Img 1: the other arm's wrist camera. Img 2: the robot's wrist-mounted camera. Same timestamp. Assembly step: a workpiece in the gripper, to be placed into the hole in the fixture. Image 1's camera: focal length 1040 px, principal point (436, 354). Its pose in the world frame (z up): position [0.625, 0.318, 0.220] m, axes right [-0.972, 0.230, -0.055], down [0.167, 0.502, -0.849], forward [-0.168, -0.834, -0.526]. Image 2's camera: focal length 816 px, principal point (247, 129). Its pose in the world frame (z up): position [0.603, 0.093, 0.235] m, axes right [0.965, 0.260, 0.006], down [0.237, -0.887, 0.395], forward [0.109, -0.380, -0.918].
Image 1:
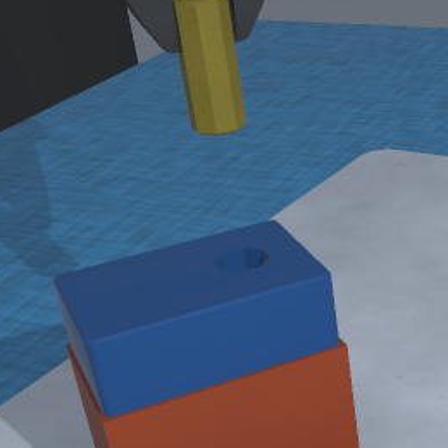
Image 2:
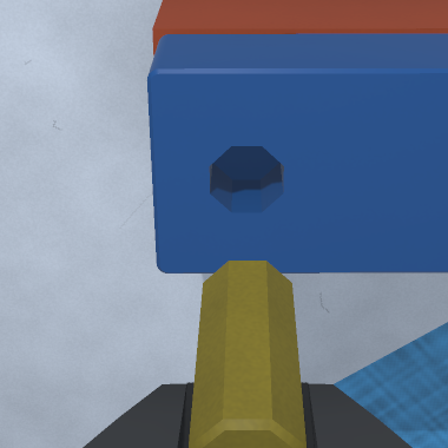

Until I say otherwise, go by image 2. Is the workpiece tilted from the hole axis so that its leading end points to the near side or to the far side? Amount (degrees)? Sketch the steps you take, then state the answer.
Leading end at (247, 295)
30 mm back along its center line: (247, 425)
If it were straight, that would be at (248, 424)
The difference has a component of 0.3 px to the far side
At about 5.76 px/mm, that's 0.3 / 5.76 = 0.1 mm
Its tail end leans asin(0.1 / 30) = 0° that way
Answer: 0 degrees

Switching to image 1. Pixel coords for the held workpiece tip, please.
(219, 127)

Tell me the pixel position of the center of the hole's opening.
(241, 259)

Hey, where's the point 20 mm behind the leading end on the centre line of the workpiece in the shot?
(208, 59)

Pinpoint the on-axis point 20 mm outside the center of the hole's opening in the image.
(231, 200)

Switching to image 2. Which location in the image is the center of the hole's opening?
(246, 180)

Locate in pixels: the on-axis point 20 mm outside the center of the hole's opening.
(247, 226)

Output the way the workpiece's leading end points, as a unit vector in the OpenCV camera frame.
[0.00, -0.40, 0.92]

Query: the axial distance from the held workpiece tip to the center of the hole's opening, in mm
43.3

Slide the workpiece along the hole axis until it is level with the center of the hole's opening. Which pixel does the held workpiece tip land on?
(246, 179)

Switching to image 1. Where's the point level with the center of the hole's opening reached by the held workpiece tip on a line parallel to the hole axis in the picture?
(242, 259)
